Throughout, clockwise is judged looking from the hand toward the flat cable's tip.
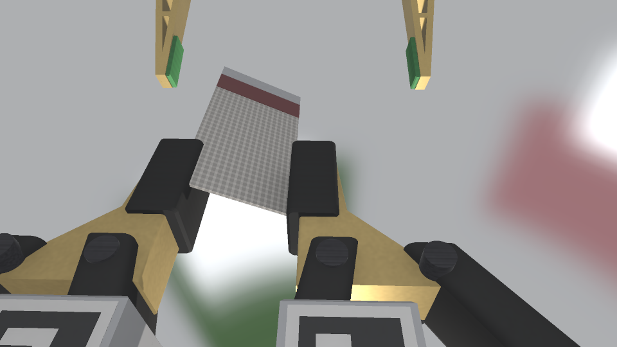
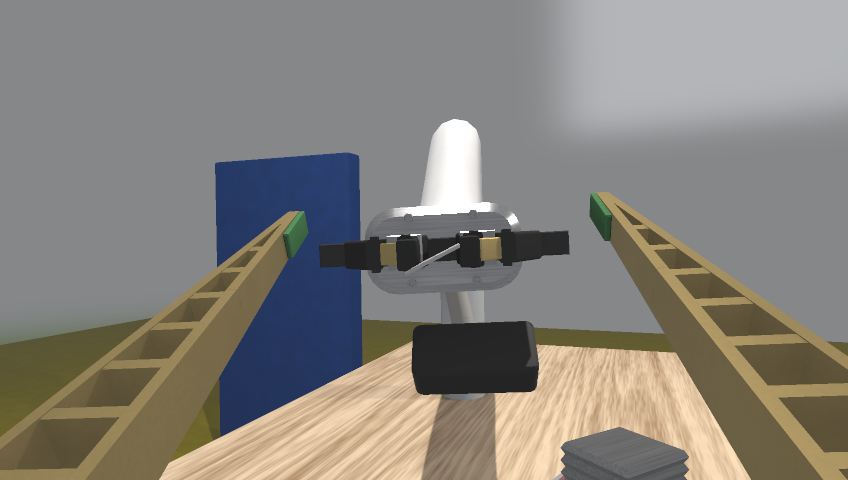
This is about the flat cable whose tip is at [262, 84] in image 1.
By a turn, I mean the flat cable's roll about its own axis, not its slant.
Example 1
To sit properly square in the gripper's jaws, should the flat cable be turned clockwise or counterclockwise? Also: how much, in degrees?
Counterclockwise, 24°
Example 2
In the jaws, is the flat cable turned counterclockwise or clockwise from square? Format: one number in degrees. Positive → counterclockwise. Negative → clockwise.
-24
